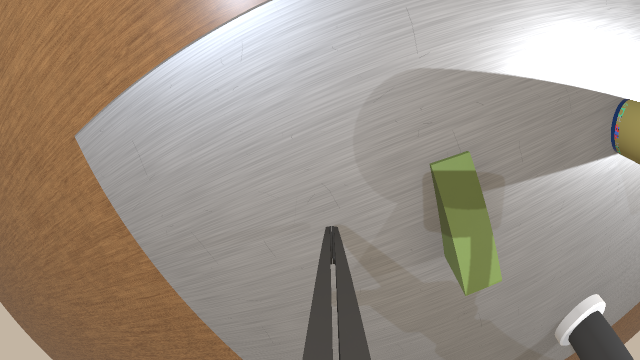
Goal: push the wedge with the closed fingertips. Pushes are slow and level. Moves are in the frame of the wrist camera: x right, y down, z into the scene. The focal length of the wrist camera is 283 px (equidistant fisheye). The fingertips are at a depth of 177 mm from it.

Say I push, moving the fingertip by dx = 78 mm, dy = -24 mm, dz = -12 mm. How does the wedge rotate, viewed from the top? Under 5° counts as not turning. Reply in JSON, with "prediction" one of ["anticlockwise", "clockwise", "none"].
{"prediction": "clockwise"}

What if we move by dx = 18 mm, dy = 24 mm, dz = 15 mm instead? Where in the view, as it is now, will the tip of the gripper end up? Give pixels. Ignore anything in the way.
(356, 258)

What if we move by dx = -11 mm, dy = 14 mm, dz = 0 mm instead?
(313, 250)
